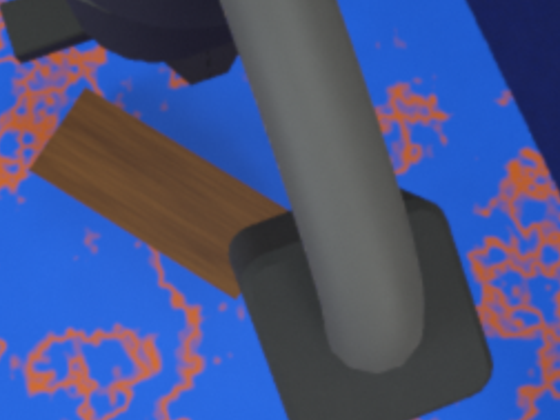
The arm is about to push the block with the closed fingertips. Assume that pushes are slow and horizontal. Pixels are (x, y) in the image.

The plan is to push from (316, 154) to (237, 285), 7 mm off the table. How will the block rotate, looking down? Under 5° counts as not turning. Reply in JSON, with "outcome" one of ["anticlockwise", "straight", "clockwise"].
{"outcome": "clockwise"}
